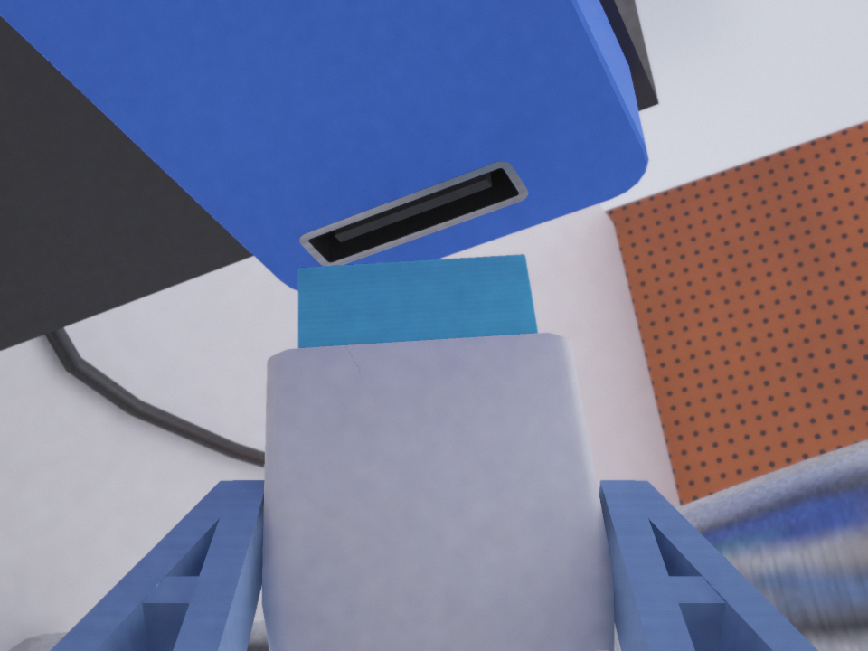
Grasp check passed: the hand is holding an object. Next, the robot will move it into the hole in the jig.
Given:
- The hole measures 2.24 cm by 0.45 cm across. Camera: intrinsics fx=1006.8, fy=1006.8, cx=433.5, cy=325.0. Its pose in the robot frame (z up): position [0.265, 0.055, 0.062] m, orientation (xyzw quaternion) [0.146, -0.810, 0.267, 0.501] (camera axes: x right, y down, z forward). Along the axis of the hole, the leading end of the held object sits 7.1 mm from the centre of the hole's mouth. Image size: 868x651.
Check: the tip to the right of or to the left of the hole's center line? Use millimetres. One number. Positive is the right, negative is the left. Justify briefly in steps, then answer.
Tip at (412, 272), hole at (411, 217)
Gap along the axis ≈ 7.1 mm
Pushed straight in, it lands at (411, 217)
Its miss has a component of 0.0 px to the right
Scale that way ≈ 9.78 px/mm
Offset = 0.0 / 9.78 = 0.0 mm
Final answer: 0.0

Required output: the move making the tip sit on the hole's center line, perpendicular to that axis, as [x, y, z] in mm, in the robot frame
[0.0, 0.0, 0.0]

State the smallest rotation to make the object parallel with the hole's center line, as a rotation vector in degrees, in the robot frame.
[-2, 0, -2]

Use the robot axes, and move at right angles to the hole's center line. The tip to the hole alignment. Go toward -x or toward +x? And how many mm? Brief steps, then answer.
Move to the right ≈ 0.0 mm, along [-0.46, 0.00, 0.89]
Move further from the camera ≈ 0.0 mm, along [-0.89, 0.00, -0.46]
x: 0.0 × -0.46 + 0.0 × -0.89 = 0.0 mm
Final answer: 0.0 mm

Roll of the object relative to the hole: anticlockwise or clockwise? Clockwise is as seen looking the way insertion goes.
Clockwise

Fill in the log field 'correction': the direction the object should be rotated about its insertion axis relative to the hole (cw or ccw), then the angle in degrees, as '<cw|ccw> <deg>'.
ccw 27

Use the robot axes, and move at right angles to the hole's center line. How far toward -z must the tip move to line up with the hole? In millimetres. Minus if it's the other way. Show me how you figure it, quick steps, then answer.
Move to the right ≈ 0.0 mm, along [-0.46, 0.00, 0.89]
Move further from the camera ≈ 0.0 mm, along [-0.89, 0.00, -0.46]
z: 0.0 × 0.89 + 0.0 × -0.46 = 0.0 mm
Final answer: 0.0

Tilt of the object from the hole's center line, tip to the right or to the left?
Left

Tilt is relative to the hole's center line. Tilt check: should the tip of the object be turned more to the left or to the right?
right
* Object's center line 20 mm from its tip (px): (427, 453)
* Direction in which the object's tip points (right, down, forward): [-0.08, -0.82, 0.57]
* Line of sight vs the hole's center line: 48°
